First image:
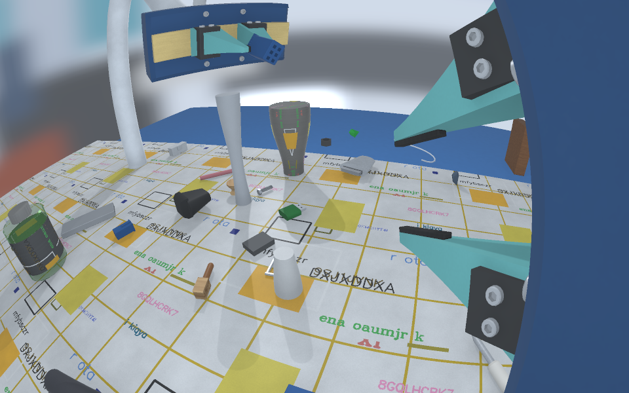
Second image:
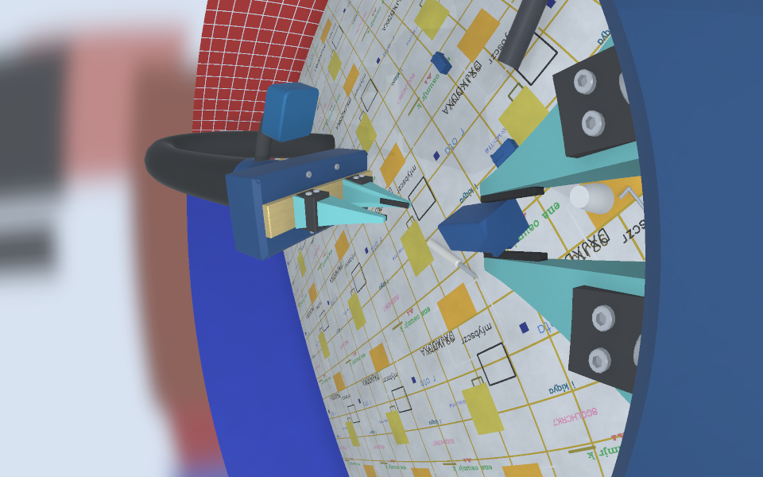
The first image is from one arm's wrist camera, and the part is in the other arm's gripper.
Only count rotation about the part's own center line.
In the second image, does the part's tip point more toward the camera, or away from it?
away

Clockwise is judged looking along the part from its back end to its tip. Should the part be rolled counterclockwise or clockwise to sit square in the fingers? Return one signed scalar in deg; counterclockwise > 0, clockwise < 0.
-31

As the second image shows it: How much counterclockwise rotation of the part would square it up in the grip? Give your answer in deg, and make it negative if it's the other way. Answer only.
-31

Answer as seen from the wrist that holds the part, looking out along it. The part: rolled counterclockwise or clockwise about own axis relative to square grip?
counterclockwise

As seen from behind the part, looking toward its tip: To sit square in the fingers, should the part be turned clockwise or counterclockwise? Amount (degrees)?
clockwise, 31 degrees
